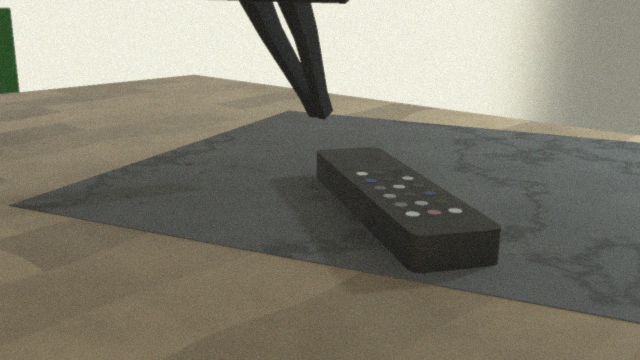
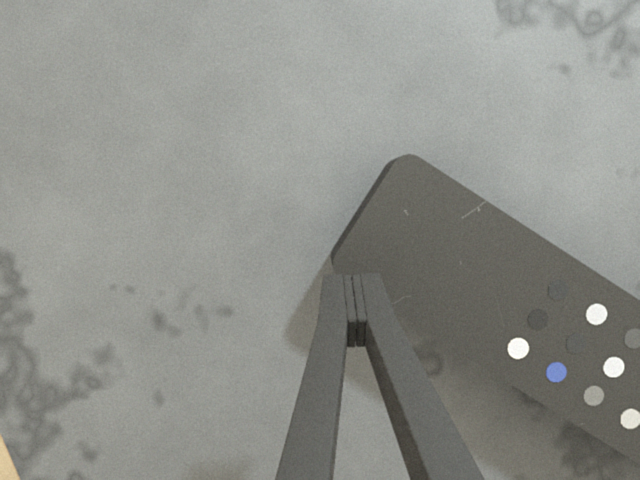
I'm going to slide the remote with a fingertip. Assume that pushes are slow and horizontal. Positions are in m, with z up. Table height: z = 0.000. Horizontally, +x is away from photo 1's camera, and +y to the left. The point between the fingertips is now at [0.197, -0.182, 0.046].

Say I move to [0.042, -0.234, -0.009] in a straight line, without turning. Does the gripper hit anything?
Yes.
